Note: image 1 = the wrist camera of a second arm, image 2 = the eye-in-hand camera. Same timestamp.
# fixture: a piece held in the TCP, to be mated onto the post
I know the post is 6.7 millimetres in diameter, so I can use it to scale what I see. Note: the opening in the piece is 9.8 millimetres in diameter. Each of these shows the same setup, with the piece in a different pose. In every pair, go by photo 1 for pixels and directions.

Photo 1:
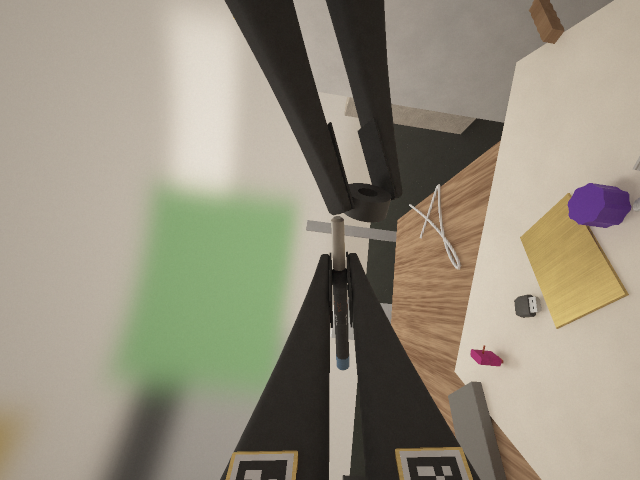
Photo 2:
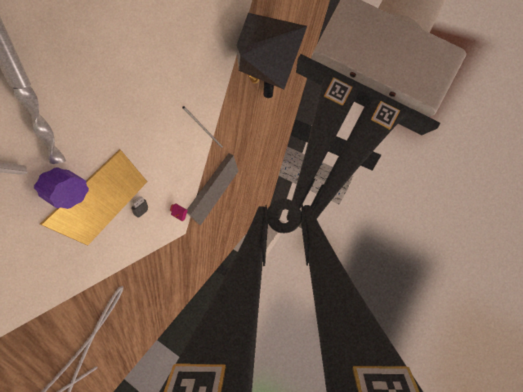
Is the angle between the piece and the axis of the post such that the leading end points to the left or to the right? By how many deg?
11 degrees left

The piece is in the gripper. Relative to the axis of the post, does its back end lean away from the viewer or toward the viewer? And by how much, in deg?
4 degrees toward

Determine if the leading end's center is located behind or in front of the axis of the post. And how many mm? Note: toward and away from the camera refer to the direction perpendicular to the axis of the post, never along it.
1.3 mm behind

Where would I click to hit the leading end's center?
(363, 211)

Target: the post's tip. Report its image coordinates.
(337, 217)

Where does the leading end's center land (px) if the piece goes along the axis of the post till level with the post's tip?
(363, 216)

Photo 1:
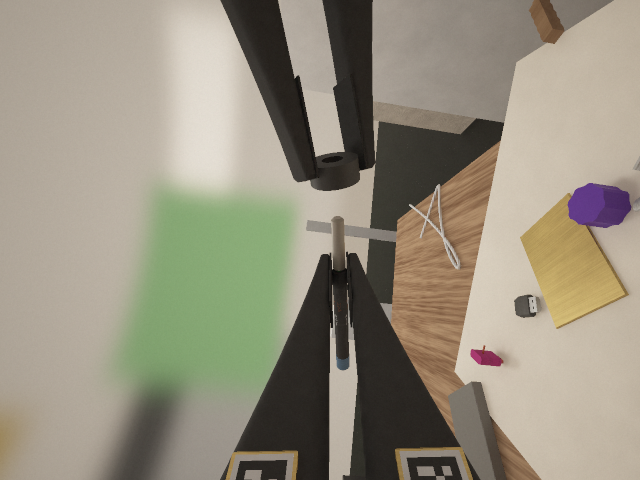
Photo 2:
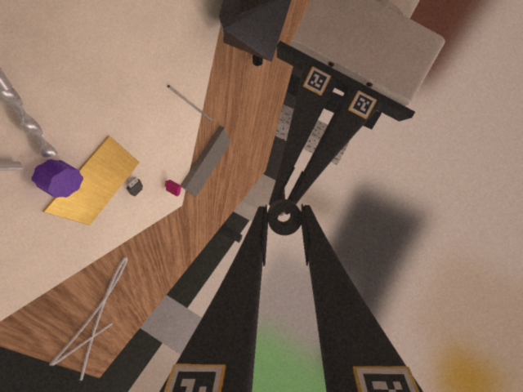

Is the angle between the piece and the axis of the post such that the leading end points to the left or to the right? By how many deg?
6 degrees right

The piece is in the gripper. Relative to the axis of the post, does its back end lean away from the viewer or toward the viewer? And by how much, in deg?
3 degrees toward

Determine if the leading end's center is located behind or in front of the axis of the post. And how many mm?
4.0 mm in front

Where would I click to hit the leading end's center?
(335, 181)

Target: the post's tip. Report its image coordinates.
(337, 217)

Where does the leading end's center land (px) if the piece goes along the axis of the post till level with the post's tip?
(337, 220)

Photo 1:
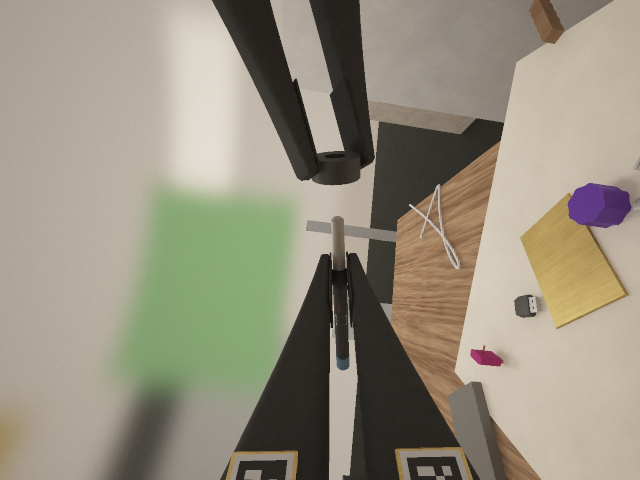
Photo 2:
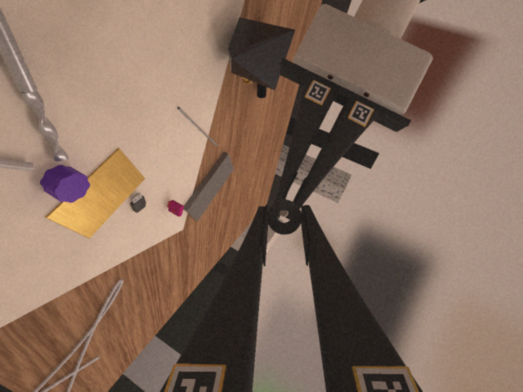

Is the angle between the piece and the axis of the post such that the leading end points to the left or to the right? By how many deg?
0 degrees

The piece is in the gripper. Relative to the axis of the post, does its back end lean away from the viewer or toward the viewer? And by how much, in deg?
0 degrees

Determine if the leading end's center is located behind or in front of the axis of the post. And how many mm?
0.2 mm in front

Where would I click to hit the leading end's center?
(335, 178)

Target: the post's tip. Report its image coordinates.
(337, 217)

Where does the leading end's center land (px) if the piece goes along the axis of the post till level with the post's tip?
(337, 217)

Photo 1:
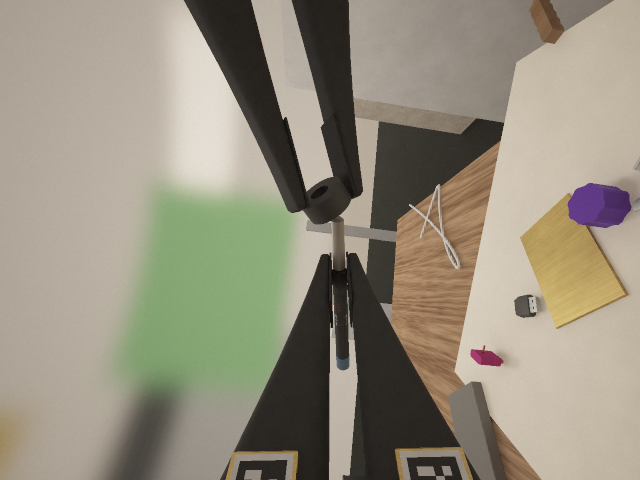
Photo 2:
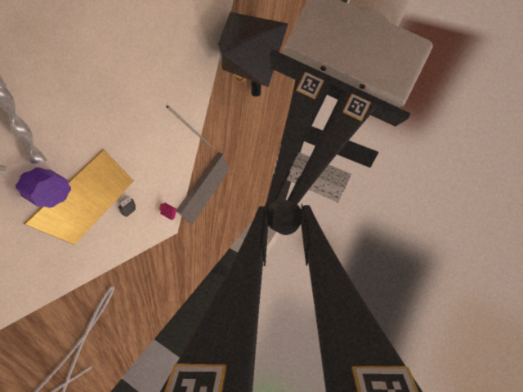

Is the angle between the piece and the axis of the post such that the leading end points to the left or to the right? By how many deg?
29 degrees right

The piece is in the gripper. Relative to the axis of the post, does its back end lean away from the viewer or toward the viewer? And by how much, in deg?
9 degrees toward

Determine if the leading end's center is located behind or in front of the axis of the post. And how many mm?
1.9 mm in front

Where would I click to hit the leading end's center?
(330, 208)

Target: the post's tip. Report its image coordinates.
(337, 217)

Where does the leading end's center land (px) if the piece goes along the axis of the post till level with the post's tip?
(331, 219)

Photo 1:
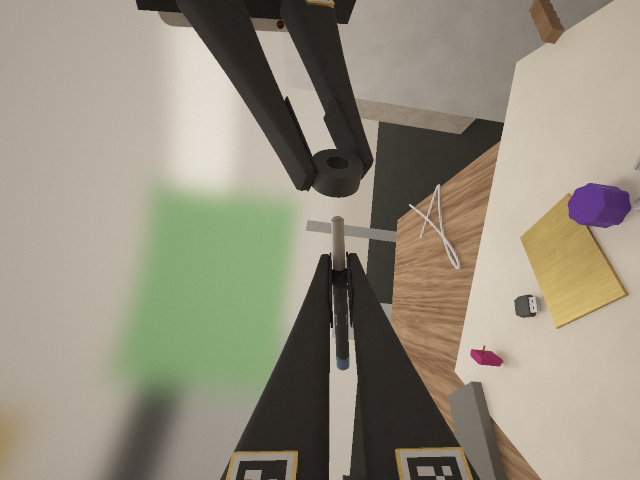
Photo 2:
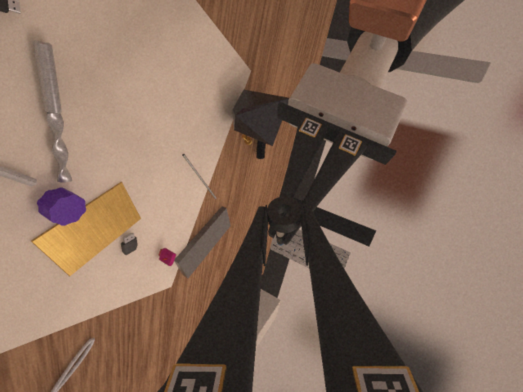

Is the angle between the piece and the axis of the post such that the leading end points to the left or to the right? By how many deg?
9 degrees left

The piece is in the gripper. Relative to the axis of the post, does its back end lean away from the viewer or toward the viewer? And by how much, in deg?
20 degrees toward

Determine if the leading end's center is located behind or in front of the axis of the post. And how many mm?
4.5 mm in front

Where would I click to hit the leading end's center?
(334, 182)

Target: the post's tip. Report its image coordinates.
(337, 217)

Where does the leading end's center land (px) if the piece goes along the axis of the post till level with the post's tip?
(336, 221)
